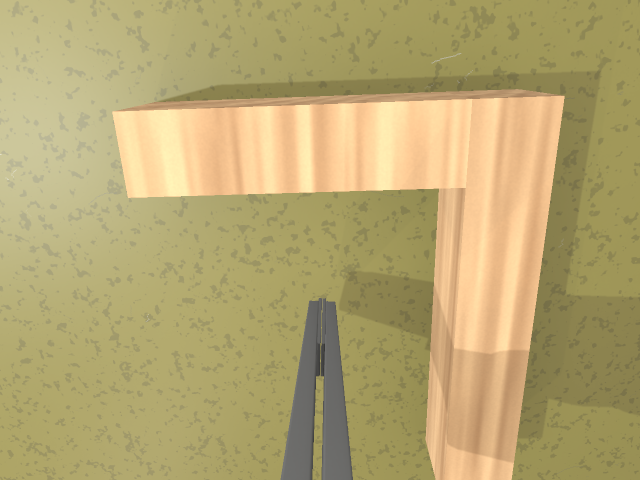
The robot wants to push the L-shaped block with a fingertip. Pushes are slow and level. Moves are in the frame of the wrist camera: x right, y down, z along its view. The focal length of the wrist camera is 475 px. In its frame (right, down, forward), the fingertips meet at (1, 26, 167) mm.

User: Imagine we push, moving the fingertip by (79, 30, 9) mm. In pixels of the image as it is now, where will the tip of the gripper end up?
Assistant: (534, 390)

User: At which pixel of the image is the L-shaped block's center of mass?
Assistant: (410, 247)

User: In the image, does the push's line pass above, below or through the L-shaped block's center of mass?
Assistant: Below it

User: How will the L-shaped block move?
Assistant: It slides, and turns counterclockwise by about 20° (seen from above).
